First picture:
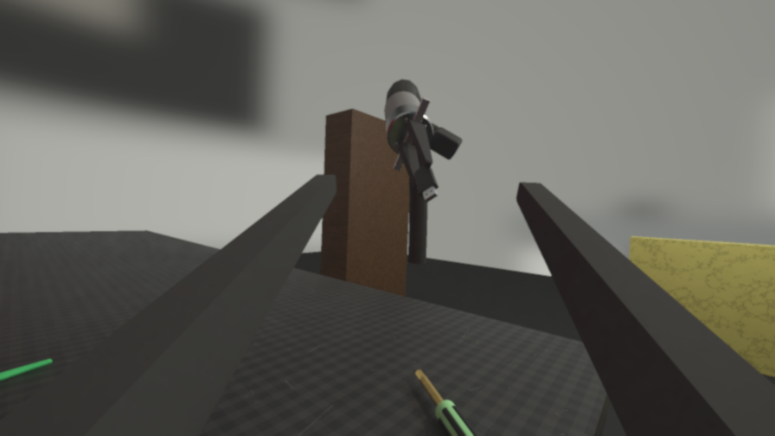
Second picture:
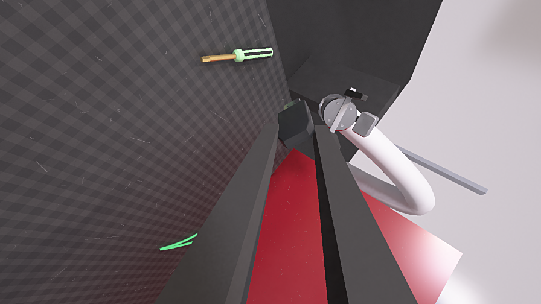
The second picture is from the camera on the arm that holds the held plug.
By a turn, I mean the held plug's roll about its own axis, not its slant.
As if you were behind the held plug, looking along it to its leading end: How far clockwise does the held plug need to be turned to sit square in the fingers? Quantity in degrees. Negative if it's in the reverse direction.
31
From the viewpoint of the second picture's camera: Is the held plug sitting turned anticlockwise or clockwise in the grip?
anticlockwise
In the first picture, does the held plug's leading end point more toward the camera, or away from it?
toward
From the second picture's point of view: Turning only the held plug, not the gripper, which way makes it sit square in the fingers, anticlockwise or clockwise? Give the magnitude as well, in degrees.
clockwise, 31°
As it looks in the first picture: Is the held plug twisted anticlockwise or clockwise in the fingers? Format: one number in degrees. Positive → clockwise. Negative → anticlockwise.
31
